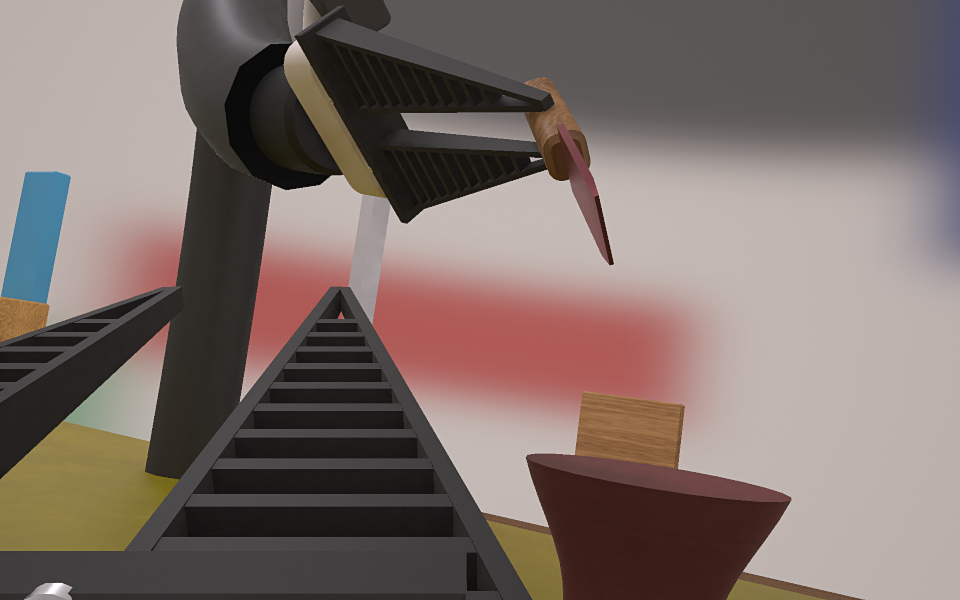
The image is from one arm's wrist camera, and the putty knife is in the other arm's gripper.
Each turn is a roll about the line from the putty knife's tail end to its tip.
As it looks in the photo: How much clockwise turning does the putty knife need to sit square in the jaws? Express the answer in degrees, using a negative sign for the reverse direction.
-8
